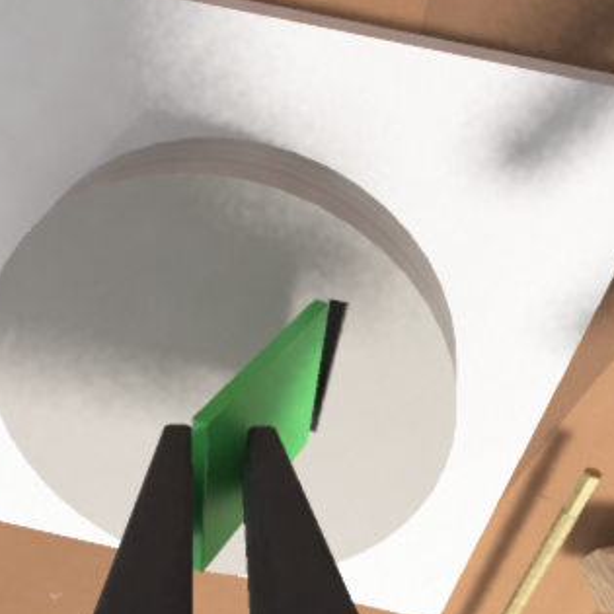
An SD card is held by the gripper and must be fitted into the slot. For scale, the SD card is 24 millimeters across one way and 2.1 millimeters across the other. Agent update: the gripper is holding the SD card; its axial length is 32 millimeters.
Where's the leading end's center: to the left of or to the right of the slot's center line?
left
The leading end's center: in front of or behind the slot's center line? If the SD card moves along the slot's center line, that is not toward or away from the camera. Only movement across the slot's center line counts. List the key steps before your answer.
Leading end at [311, 375], slot at [322, 370]
Gap along the axis ≈ 8.8 mm
Pushed straight in, it lands at [318, 343]
Its miss has a component of 26.1 px toward the viewer
Scale that way ≈ 5.54 px/mm
Offset = 26.1 / 5.54 = 4.7 mm
So: in front
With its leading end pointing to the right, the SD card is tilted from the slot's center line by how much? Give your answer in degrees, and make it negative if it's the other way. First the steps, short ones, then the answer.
Leading end at [311, 375]
30 mm back along its center line: [205, 493]
If it were straight, that would be at [279, 517]
The difference has a component of 77.8 px to the left
At about 8.41 px/mm, that's 77.8 / 8.41 = 9.3 mm
Its tail end leans asin(9.3 / 30) = 18° that way, so its leading end points to the right
So: 18
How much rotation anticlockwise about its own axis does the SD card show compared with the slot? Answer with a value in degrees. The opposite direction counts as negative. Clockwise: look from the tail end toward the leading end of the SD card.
4
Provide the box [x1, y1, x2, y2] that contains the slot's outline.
[300, 299, 348, 432]
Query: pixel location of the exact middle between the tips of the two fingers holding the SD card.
[218, 459]
